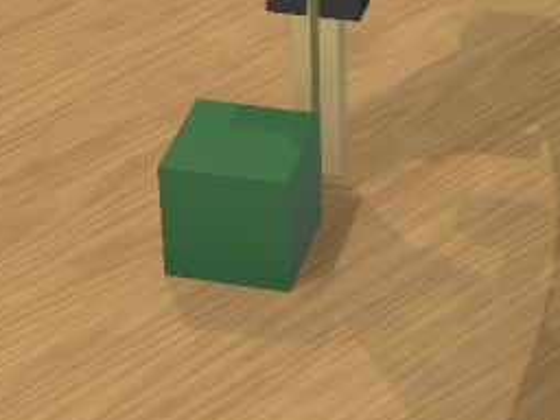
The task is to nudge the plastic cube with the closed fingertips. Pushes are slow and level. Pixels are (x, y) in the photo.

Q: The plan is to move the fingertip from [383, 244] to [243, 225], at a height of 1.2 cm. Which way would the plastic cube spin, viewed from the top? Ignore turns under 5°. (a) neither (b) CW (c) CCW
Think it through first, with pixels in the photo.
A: In the photo, it goes mostly left.
The center of mass is at [242, 194]. Projected to the push's height, it's at [244, 225].
The push's line passes through the center of mass.
Pushing left, through the center of mass, slides it with almost no turn.
Answer: a
